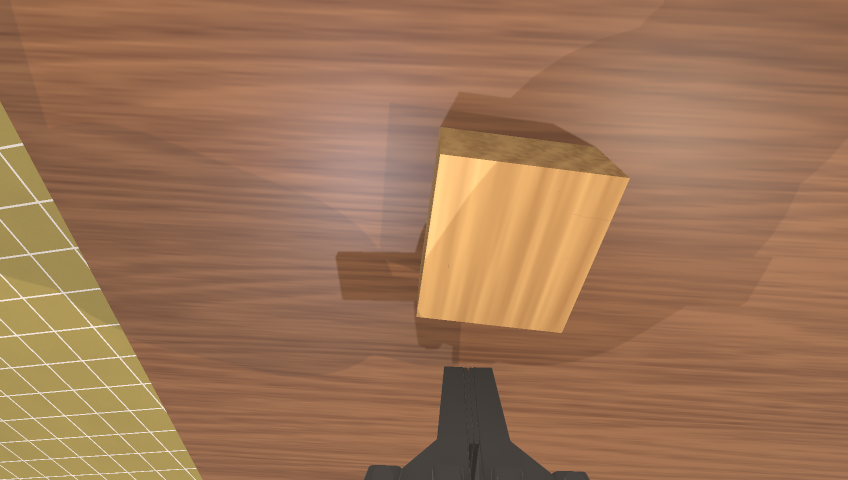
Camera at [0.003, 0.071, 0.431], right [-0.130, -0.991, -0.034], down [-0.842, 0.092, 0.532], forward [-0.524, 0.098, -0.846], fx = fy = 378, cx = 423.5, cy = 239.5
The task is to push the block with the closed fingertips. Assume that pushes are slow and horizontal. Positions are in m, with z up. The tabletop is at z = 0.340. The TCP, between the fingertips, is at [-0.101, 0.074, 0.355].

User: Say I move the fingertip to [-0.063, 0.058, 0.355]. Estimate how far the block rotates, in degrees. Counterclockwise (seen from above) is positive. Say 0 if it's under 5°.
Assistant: 8
